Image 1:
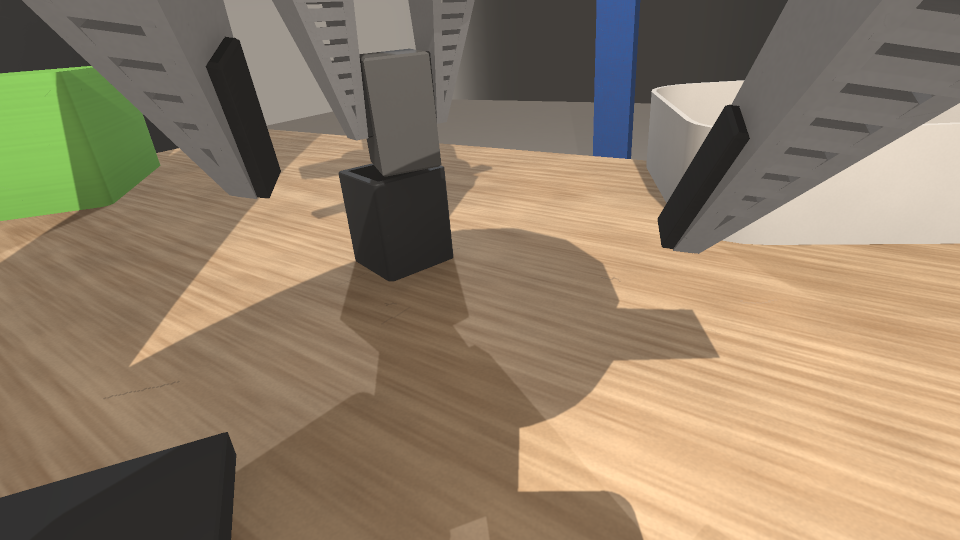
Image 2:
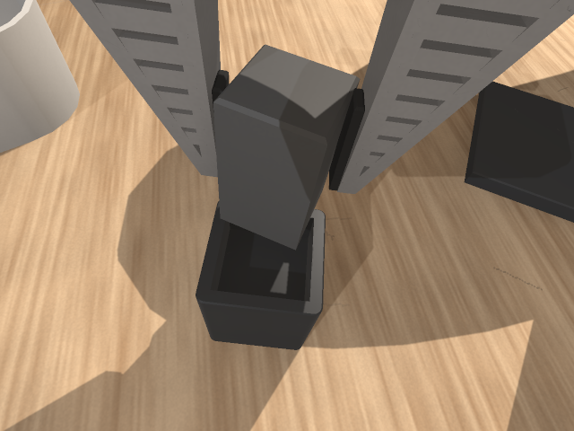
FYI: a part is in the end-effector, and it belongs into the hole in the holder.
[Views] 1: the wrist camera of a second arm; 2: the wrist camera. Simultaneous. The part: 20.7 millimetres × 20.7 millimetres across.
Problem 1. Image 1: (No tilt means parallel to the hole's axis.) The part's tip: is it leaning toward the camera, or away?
away
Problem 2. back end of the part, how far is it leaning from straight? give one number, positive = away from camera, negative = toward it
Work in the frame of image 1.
-2.1°
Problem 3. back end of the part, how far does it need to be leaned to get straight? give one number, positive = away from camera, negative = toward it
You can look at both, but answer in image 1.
+2.1°
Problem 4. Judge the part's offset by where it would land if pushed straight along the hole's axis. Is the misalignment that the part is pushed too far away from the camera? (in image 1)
No
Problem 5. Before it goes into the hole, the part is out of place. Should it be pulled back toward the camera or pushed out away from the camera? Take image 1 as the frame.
Pushed out
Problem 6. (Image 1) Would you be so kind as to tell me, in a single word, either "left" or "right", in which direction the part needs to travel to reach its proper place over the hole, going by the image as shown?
left
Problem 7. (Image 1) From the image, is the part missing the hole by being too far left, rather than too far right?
No
